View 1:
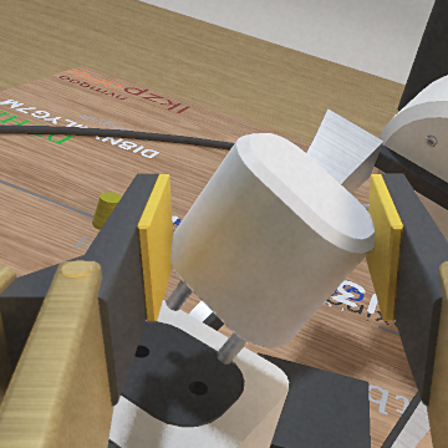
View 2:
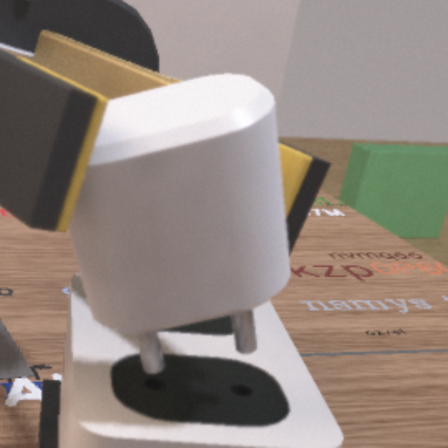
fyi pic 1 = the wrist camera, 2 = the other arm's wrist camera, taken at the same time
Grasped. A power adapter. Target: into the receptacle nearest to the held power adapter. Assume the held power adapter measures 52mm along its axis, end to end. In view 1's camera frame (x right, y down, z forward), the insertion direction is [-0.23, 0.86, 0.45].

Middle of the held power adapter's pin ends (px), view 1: [197, 331]
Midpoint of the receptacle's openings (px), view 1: [168, 369]
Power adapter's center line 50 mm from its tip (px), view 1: [308, 189]
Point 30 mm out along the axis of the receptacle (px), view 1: [189, 272]
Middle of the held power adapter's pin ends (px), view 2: [200, 359]
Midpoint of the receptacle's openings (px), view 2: [198, 387]
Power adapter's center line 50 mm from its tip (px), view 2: [157, 120]
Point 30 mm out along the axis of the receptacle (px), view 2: [223, 256]
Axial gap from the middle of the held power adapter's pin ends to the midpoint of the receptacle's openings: 10.0 mm
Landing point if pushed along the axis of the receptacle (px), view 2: [192, 401]
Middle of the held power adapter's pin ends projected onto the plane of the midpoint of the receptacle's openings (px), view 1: [190, 361]
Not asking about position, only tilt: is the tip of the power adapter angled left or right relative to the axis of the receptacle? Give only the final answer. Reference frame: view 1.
Left
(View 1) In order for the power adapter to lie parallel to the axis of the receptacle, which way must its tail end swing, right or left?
Left
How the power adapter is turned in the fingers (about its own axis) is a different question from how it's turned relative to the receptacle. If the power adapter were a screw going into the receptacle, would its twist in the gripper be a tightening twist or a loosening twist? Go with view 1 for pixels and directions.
It would be a tightening twist of 32 degrees.
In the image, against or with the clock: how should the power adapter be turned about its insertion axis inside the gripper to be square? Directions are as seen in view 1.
against the clock
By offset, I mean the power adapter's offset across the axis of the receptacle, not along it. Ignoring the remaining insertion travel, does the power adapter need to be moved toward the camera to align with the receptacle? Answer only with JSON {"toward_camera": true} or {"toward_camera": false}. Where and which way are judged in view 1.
{"toward_camera": true}
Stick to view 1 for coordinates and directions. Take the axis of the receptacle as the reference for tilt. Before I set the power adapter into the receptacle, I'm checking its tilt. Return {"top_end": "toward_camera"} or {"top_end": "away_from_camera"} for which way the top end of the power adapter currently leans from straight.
{"top_end": "toward_camera"}
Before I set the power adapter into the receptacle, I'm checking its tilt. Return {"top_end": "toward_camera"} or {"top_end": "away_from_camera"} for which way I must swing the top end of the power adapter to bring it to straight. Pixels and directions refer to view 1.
{"top_end": "away_from_camera"}
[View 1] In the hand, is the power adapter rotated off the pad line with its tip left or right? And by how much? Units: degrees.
Left, 33°
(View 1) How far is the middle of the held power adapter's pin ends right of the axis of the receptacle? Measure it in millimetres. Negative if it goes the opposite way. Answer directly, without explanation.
5.0
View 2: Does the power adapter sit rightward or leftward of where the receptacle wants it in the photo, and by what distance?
Leftward, 0.6 mm
